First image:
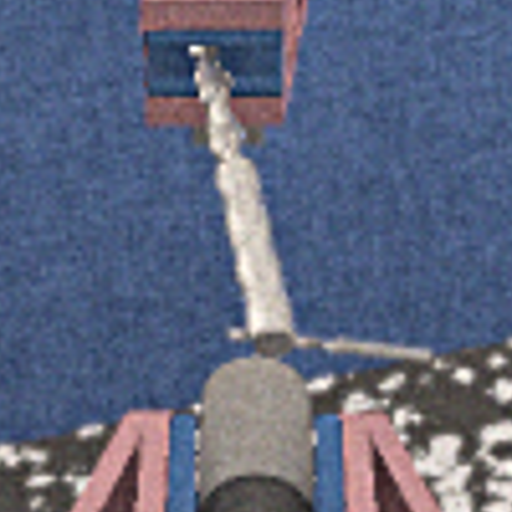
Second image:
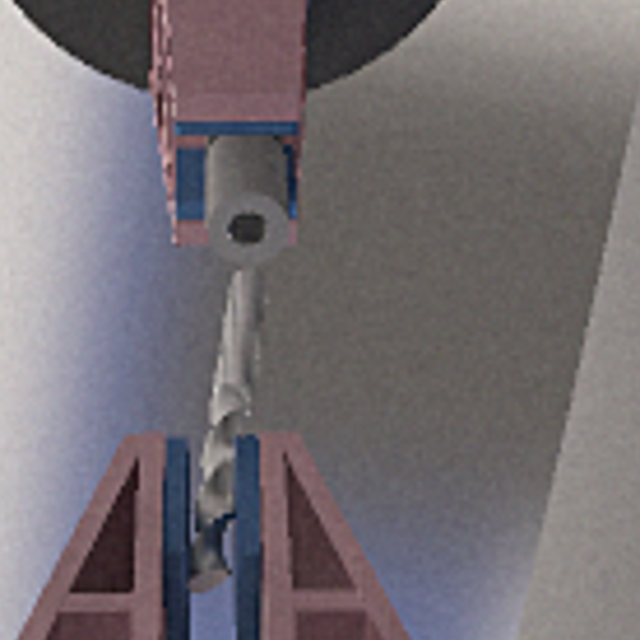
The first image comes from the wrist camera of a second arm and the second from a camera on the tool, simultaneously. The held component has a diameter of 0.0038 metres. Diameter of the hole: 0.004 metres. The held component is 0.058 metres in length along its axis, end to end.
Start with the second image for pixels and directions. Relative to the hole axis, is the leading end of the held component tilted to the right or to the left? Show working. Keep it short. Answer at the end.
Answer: Leading end at (249, 283)
50 mm back along its center line: (213, 530)
If it were straight, that would be at (261, 599)
The difference has a component of 44.8 px to the left
At about 12.16 px/mm, that's 44.8 / 12.16 = 3.7 mm
Its rear end leans asin(3.7 / 50) = 4° that way, so its leading end points to the right
Answer: right
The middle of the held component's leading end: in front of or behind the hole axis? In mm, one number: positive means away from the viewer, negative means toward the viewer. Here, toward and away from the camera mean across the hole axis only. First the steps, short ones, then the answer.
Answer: The second image: leading end at (249, 283), hole at (248, 229)
The first image: leading end at (275, 343), hole at (256, 401)
Let g be the gap along the axis, d the offset away from the second image's camera, and s the offset to the right in the second image
s ≈ -0.1 mm
In the second image it looks 5.6 mm out along the axis: 0.5 g + 0.87 d = 5.6
In the first image it looks 4.9 mm out along the axis: 0.58 g - 0.03 d - 0.82 s = 4.9
Solving: g = 8.4 mm, d = 1.6 mm
Answer: +1.6
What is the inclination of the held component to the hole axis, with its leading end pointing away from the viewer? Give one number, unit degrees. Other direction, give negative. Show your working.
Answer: If it were straight, the held component would be seen about 31° from end-on
It's seen about 24° from end-on
Its rear end leans 31 - 24 = 7° toward the viewer, so its leading end points away from the viewer
Answer: +7
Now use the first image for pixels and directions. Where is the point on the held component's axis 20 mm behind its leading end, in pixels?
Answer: (244, 208)
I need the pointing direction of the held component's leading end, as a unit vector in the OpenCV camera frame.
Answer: [0.13, 0.65, -0.75]
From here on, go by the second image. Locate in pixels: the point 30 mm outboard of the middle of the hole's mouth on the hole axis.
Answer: (254, 389)
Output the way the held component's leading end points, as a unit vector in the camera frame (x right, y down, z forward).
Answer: [0.06, -0.49, 0.87]
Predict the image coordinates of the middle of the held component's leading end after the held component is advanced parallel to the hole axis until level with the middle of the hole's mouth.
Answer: (248, 242)
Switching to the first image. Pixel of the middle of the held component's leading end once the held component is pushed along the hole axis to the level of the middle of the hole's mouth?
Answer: (276, 401)
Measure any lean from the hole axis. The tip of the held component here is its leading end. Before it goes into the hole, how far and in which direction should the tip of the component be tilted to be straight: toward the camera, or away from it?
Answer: 5° toward the camera
